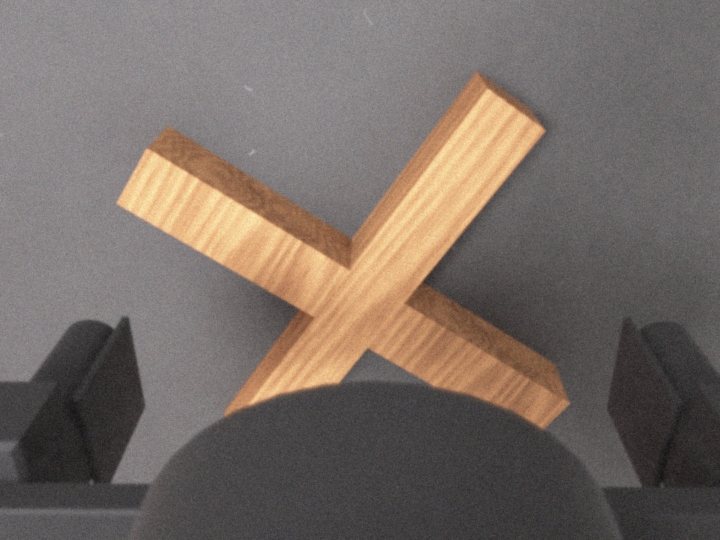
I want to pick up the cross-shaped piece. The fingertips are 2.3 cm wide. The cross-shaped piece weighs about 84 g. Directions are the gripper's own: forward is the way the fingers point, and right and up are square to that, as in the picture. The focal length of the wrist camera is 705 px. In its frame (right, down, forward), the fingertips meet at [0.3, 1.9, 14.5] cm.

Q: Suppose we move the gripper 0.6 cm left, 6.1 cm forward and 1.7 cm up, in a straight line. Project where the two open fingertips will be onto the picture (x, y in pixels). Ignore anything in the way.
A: [171, 182] and [533, 182]

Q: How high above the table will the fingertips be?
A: 3.6 cm

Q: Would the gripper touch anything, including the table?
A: No.

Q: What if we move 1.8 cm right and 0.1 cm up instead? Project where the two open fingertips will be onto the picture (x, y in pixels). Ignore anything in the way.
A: [224, 356] and [705, 358]

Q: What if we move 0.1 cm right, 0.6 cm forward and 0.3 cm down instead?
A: [154, 360] and [610, 361]

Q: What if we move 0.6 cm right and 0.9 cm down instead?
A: [171, 395] and [635, 397]

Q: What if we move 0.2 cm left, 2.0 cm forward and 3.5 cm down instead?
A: [175, 431] and [561, 433]
